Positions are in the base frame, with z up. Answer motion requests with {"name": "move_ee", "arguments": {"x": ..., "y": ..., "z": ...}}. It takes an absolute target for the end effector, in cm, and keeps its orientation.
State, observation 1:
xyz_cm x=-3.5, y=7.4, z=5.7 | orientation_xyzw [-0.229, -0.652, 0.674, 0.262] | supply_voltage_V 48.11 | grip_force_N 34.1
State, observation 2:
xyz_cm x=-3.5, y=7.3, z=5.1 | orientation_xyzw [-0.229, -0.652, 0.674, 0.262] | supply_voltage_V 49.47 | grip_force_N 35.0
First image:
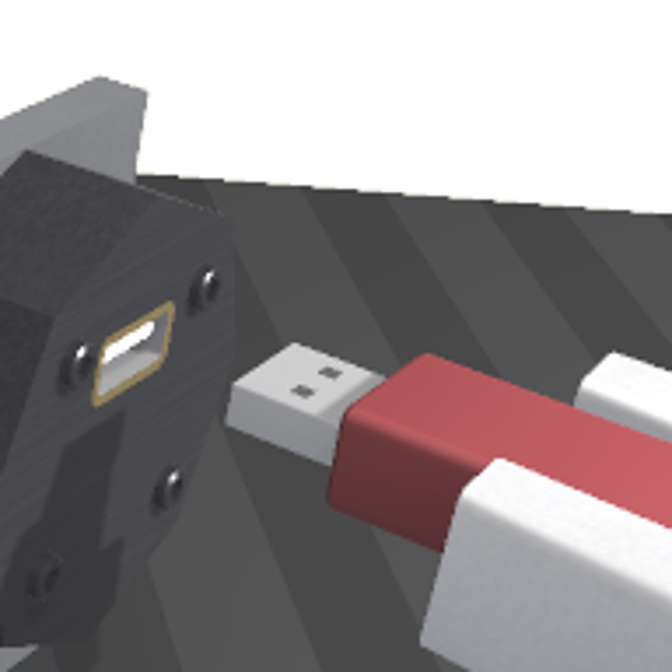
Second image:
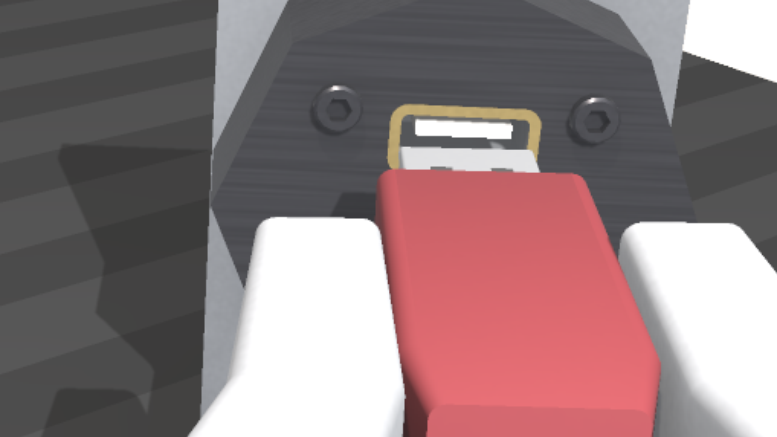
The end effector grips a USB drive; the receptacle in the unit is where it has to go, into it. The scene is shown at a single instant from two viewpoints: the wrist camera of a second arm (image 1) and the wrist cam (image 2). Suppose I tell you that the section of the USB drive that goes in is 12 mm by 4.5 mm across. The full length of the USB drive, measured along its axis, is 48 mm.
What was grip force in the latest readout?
35.0 N
